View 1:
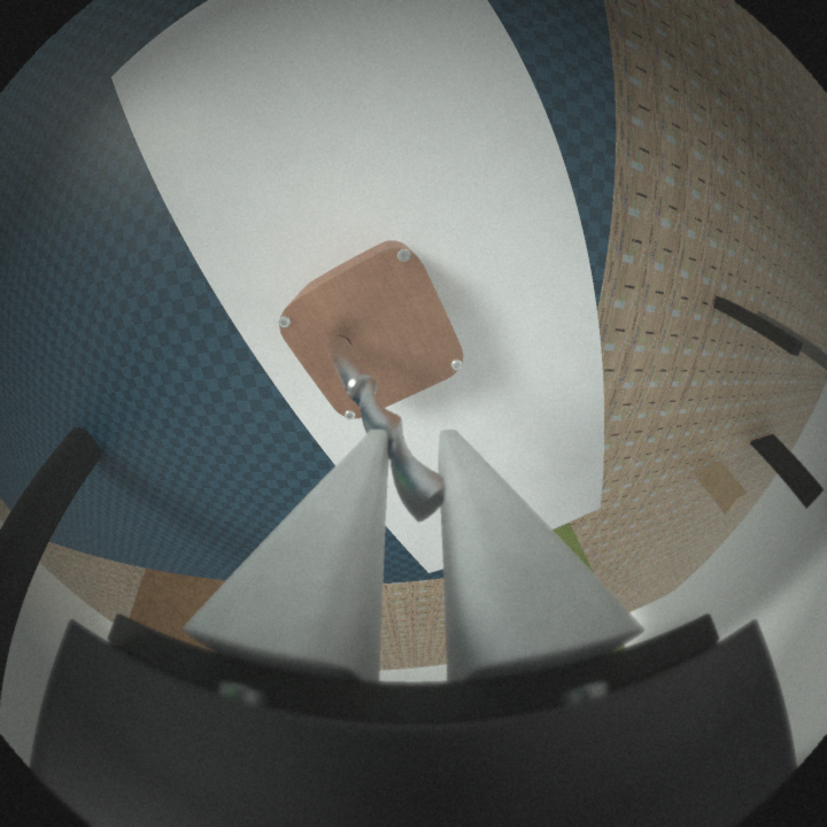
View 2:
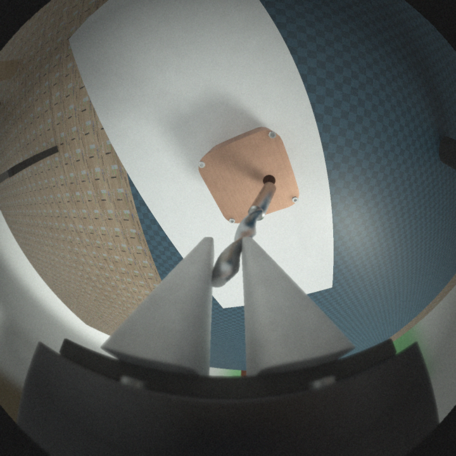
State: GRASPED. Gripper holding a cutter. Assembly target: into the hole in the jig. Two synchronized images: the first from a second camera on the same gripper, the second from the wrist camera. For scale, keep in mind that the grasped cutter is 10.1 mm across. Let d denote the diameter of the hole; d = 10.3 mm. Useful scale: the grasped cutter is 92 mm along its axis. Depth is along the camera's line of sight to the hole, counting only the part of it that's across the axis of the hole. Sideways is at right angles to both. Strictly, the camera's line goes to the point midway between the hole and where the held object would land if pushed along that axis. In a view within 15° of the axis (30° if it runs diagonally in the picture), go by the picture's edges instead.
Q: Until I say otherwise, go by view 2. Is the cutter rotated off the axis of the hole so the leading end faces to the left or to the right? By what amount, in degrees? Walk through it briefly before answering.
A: Leading end at (269, 187)
50 mm back along its center line: (251, 222)
If it were straight, that would be at (279, 224)
The difference has a component of 26.2 px to the left
At about 1.86 px/mm, that's 26.2 / 1.86 = 14.1 mm
Its back end leans asin(14.1 / 50) = 16° that way, so its leading end points to the right
Answer: 16° right
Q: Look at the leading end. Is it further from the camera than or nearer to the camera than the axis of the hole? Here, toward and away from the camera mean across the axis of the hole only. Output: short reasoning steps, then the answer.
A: View 2: leading end at (269, 187), hole at (269, 180)
View 1: leading end at (338, 347), hole at (340, 346)
Let g be the gap along the axis, d the offset away from view 2's camera, and s the offset to the right in view 2
s ≈ -1.0 mm
In view 2 it looks 5.3 mm out along the axis: 0.36 g + 0.93 d + 0.01 s = 5.3
In view 1 it looks 0.4 mm out along the axis: 0.4 g - 0.71 d + 0.58 s = 0.4
Solving: g = 7.5 mm, d = 2.8 mm
Answer: further
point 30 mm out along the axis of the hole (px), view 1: (333, 378)
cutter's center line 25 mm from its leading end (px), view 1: (351, 369)
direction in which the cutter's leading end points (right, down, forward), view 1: [-0.39, -0.51, 0.77]
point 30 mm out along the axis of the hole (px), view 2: (273, 196)
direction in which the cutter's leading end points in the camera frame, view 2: [0.39, -0.55, 0.74]
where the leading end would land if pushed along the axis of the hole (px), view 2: (268, 184)
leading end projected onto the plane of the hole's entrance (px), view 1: (339, 340)
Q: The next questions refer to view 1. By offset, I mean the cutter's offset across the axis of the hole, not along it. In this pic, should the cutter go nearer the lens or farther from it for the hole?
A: Farther
